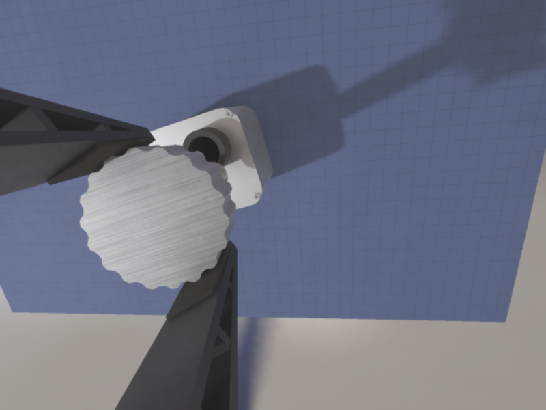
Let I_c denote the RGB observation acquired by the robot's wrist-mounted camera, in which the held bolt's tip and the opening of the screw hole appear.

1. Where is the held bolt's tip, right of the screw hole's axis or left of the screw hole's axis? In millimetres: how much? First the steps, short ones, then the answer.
Tip at [213, 177], screw hole at [203, 152]
Gap along the axis ≈ 8.0 mm
Pushed straight in, it lands at [216, 174]
Its miss has a component of 11.5 px right
Scale that way ≈ 1.47 px/mm
Offset = 11.5 / 1.47 = 7.8 mm
Final answer: right, 7.8 mm

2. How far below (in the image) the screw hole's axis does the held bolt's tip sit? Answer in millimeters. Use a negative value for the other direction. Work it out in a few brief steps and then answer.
Tip at [213, 177], screw hole at [203, 152]
Gap along the axis ≈ 8.0 mm
Pushed straight in, it lands at [216, 174]
Its miss has a component of 21.0 px down in the image
Scale that way ≈ 1.5 px/mm
Offset = 21.0 / 1.5 = 14.0 mm
Final answer: 14.0

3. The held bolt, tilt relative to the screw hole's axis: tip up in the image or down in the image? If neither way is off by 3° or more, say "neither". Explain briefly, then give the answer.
Tip at [213, 177]
50 mm back along its center line: [193, 192]
If it were straight, that would be at [181, 203]
The difference has a component of 10.4 px up in the image
At about 1.98 px/mm, that's 10.4 / 1.98 = 5.3 mm
Its back end leans asin(5.3 / 50) = 6° that way, so its tip points down in the image
Final answer: down

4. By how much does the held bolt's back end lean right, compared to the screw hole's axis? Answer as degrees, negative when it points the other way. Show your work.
Tip at [213, 177]
50 mm back along its center line: [193, 192]
If it were straight, that would be at [181, 203]
The difference has a component of 12.2 px right
At about 2.0 px/mm, that's 12.2 / 2.0 = 6.1 mm
Its back end leans asin(6.1 / 50) = 7° that way, so its tip points left
Final answer: 7
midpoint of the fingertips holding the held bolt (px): [177, 203]
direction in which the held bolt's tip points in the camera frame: [0.00, -0.24, 0.97]
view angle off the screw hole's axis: 22°
